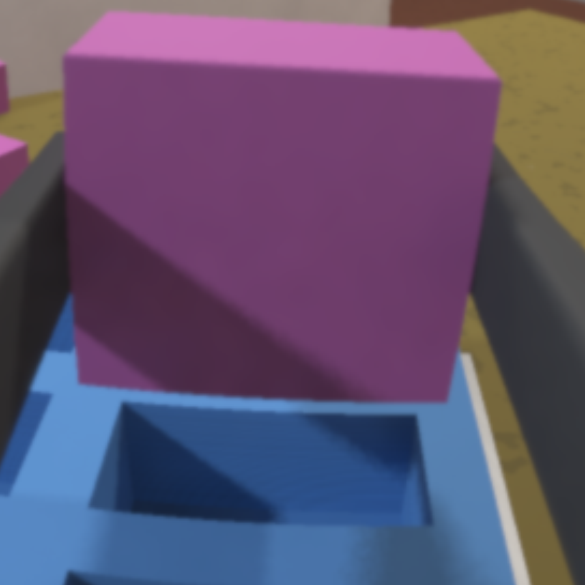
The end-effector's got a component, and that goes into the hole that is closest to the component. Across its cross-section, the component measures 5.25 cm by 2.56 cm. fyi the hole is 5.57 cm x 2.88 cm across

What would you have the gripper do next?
Swing the component's top 2 degrees to the left, pivoting on its leading end. Turn it 2 degrees clockwise, as seen from its top. Shift the component 1.6 mm away from the viewer. Then slide it straight in.
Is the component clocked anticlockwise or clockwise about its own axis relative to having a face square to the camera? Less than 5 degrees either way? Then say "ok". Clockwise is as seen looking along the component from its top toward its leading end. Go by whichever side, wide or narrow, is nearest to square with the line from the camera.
ok
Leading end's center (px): (264, 349)
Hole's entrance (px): (264, 463)
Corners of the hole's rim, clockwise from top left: (121, 400), (416, 413), (434, 525), (87, 508)
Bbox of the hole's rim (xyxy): [87, 400, 434, 525]
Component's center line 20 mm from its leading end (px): (271, 235)
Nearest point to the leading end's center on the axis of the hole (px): (265, 343)
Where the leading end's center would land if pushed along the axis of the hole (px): (263, 469)
